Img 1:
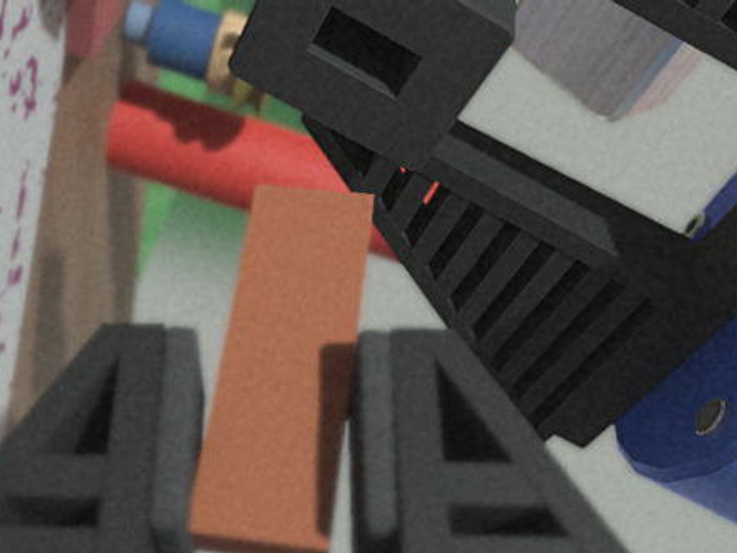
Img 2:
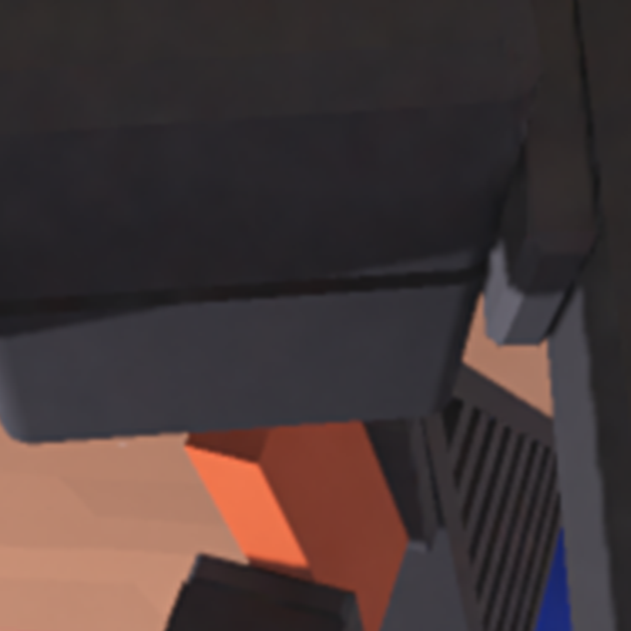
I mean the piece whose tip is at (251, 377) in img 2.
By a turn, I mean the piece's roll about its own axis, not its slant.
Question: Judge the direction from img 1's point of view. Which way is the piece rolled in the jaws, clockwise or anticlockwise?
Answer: Anticlockwise
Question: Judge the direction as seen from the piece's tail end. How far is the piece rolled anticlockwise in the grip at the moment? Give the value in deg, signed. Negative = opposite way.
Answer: +3
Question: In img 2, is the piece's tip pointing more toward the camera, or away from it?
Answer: Toward
